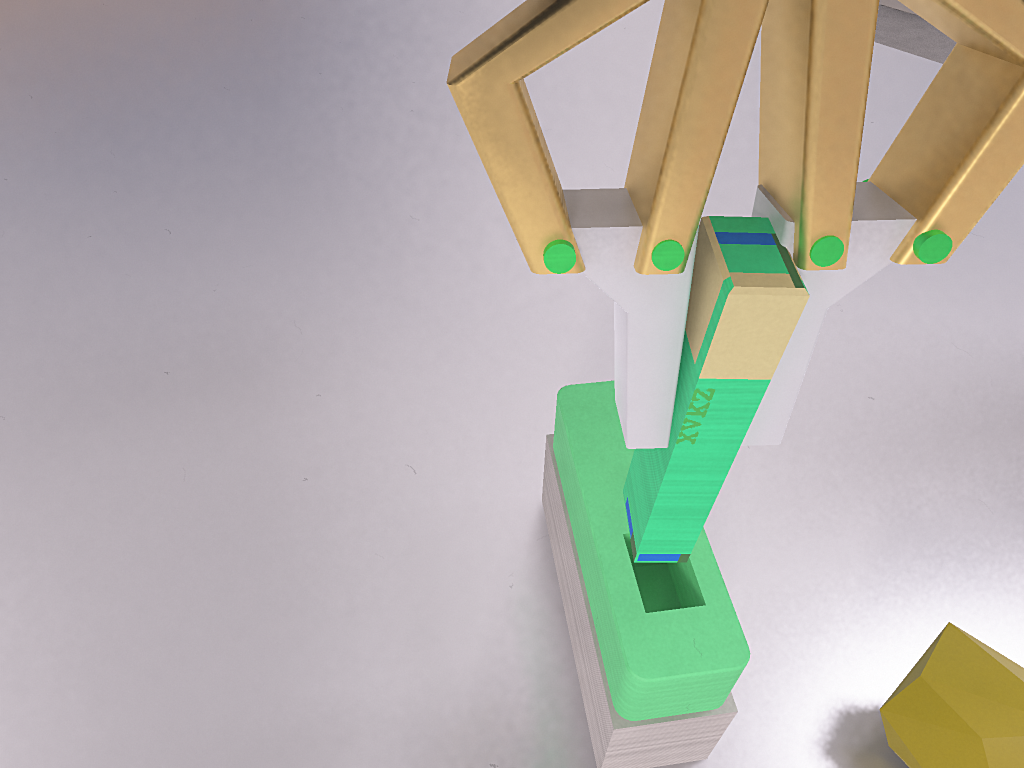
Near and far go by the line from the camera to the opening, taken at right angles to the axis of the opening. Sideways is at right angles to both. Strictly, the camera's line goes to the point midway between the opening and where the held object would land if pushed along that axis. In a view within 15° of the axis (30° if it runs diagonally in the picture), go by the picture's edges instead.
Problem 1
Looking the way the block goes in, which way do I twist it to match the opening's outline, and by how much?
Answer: Counterclockwise, 7°
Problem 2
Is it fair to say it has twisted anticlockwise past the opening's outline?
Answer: No
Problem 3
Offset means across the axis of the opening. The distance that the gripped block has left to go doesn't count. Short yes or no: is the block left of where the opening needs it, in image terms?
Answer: Yes
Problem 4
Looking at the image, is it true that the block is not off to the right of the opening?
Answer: Yes
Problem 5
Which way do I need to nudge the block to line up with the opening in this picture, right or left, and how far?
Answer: Right, 4.7 mm
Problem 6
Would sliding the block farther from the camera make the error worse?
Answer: No
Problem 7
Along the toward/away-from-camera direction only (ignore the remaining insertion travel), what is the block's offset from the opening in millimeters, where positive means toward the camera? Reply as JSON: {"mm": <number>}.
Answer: {"mm": 2.5}
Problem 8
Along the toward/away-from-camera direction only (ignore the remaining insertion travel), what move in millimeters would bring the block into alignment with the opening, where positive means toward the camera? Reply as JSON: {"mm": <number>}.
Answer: {"mm": -2.5}
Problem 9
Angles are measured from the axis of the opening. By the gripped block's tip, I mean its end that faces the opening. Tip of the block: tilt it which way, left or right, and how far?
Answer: 3° to the right
